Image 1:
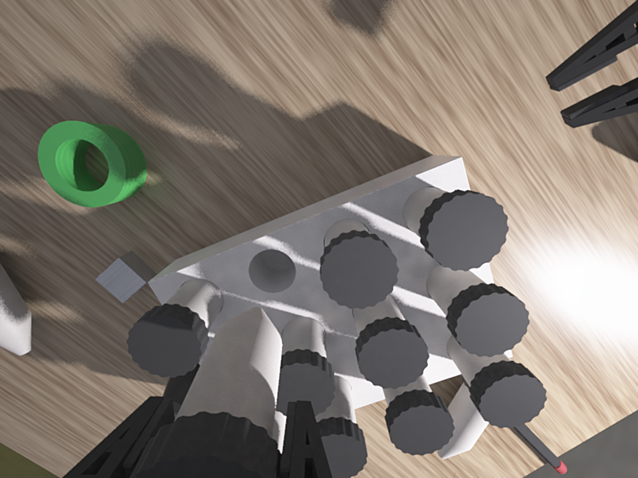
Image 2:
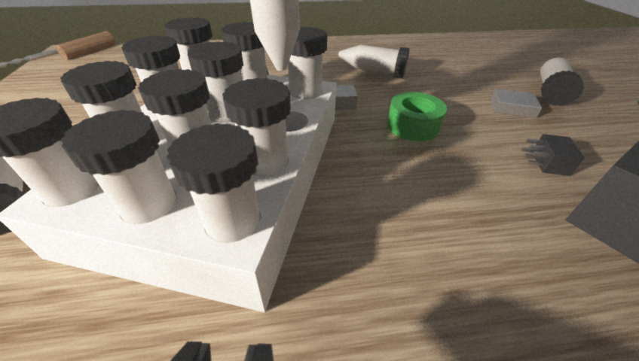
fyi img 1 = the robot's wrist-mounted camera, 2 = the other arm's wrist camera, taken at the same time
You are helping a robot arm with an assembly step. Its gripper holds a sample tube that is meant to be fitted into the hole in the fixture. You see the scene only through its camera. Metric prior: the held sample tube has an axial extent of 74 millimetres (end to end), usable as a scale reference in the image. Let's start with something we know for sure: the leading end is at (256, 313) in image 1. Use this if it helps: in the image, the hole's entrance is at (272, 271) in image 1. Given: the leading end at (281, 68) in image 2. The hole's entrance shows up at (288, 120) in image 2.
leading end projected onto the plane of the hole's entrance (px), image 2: (285, 116)
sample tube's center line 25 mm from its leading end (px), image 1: (246, 350)
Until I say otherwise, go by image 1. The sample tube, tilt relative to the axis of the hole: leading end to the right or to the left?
left
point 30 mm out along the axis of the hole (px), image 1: (263, 298)
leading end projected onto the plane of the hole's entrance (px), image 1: (268, 280)
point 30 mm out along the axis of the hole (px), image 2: (286, 77)
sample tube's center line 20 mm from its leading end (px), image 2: (277, 33)
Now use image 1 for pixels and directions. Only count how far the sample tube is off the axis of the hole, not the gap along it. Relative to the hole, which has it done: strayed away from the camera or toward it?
away
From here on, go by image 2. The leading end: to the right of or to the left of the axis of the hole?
left
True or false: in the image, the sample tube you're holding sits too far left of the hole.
True
